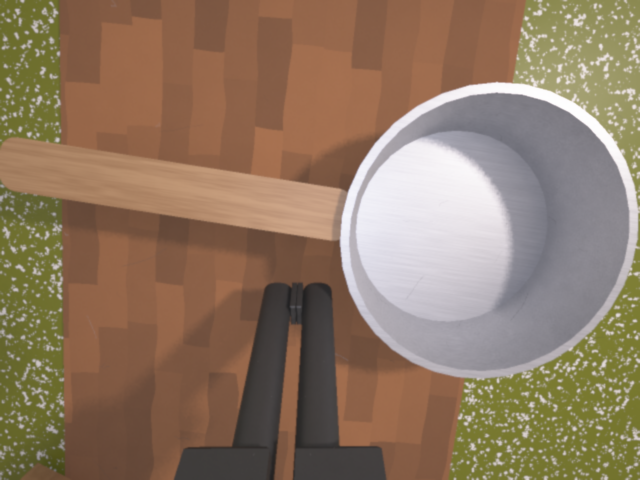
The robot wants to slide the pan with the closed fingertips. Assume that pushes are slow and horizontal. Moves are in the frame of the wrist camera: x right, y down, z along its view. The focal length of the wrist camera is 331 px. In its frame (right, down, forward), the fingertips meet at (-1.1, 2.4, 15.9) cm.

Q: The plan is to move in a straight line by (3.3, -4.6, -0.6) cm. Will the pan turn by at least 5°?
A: Yes.

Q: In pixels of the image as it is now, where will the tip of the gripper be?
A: (367, 192)
